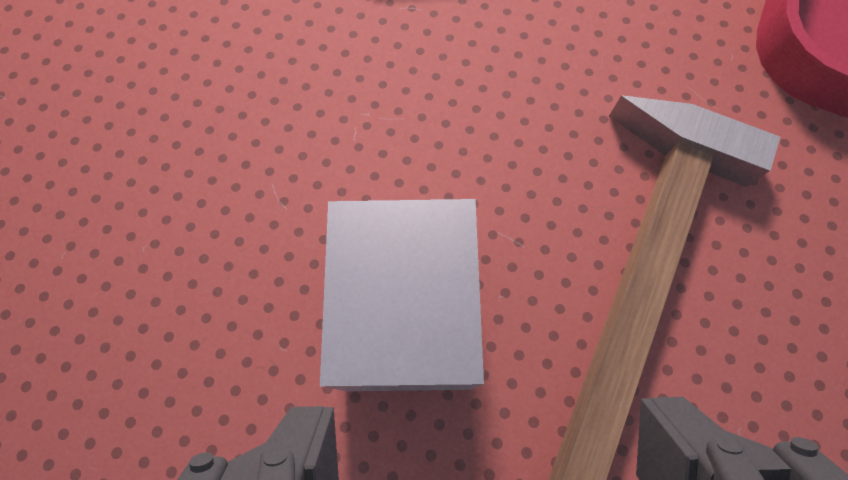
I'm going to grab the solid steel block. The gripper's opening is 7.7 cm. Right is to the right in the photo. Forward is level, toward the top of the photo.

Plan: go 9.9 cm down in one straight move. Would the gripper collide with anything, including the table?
Yes
